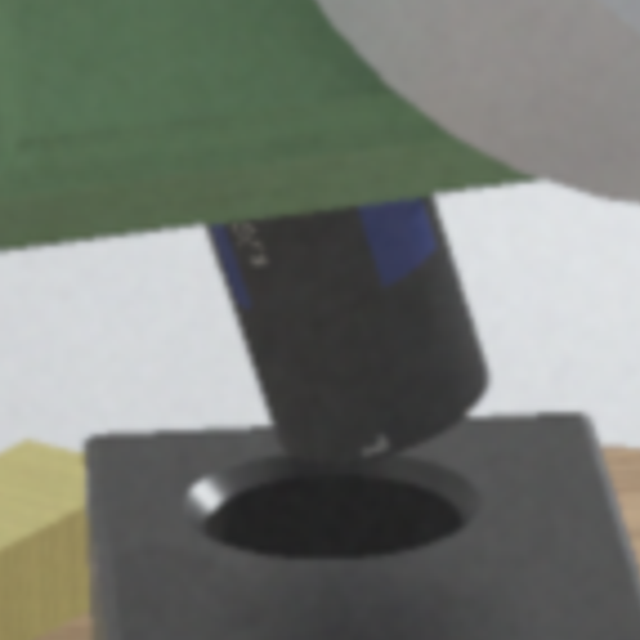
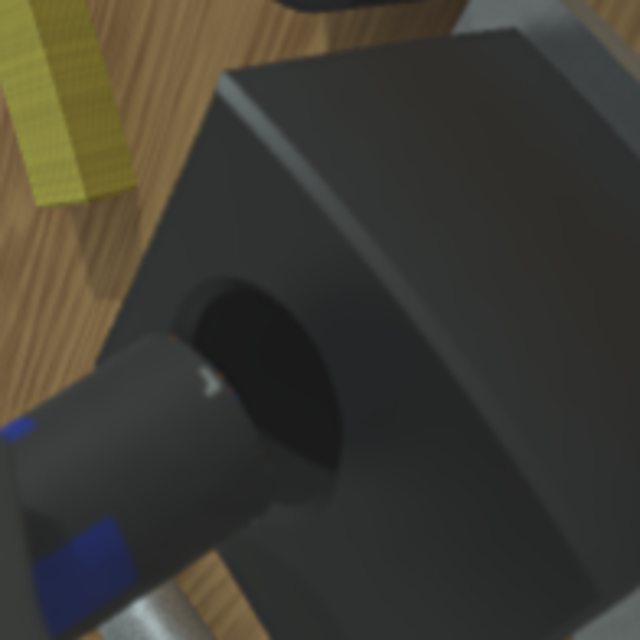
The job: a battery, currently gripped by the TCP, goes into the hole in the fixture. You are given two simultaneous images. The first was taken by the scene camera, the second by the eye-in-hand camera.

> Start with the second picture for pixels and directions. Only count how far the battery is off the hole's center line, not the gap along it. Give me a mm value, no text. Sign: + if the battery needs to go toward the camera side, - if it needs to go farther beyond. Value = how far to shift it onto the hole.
-4.7
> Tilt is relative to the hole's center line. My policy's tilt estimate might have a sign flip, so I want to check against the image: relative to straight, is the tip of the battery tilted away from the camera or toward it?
The tip is tilted toward the camera.
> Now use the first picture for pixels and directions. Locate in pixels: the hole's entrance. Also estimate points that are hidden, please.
(332, 504)
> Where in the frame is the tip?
(383, 407)
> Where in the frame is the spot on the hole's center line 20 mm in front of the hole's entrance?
(326, 274)
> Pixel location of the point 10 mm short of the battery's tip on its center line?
(349, 301)
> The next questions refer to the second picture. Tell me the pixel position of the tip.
(206, 425)
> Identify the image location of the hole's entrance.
(250, 404)
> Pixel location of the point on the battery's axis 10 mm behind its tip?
(115, 484)
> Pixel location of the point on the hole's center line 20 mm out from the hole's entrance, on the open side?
(79, 472)
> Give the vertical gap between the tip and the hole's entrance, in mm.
9.0
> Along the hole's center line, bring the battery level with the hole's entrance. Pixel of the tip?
(280, 395)
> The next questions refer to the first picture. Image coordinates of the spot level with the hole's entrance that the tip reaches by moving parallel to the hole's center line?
(386, 510)
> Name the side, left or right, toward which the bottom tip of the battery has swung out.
right
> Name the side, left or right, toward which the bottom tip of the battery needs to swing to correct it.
left
